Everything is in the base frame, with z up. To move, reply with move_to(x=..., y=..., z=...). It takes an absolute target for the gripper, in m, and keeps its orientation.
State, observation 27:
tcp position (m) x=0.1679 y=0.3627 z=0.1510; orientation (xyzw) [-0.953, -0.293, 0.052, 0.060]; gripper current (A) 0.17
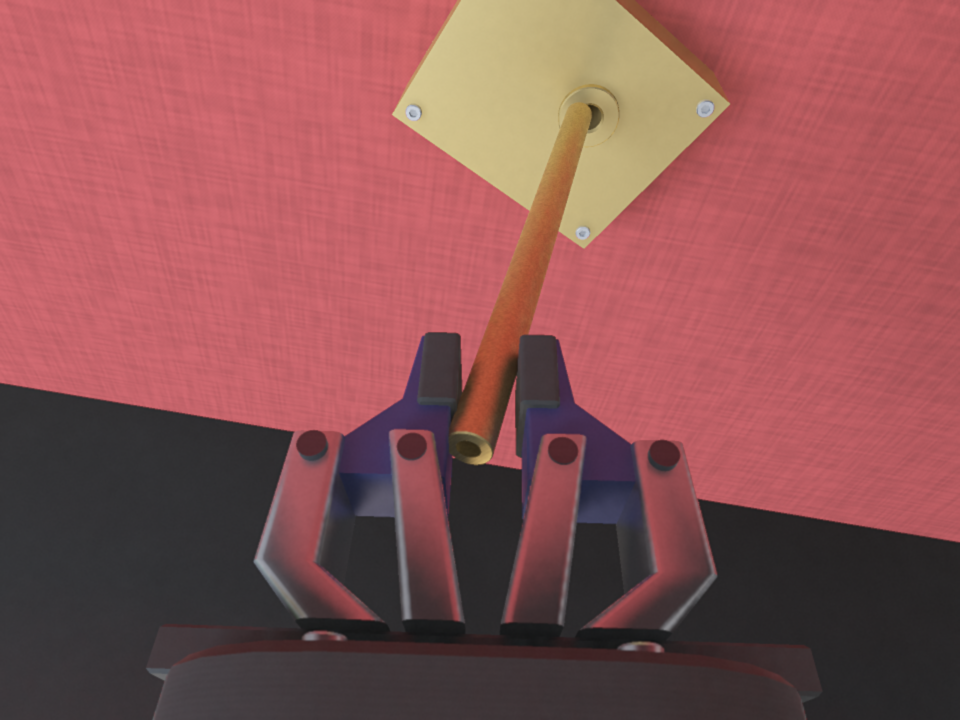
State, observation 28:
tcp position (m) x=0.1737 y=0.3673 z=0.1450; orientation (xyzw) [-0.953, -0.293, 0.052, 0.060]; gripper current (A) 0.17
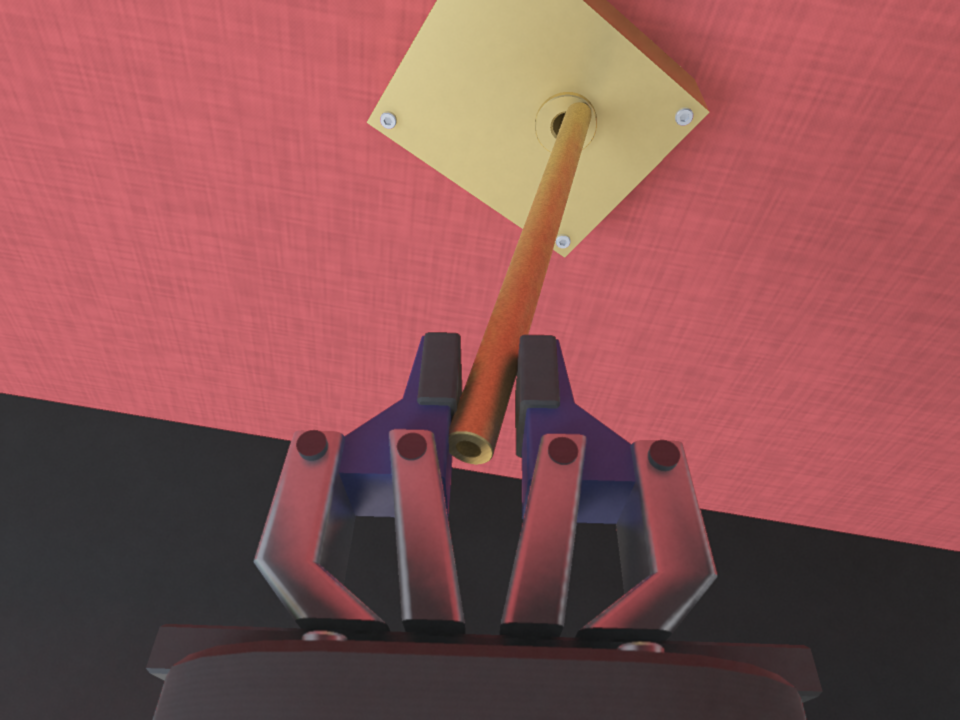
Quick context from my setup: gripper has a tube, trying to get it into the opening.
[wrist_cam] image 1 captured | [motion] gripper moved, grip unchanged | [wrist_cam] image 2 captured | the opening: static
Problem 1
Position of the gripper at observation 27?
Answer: x=0.1679 y=0.3627 z=0.1510
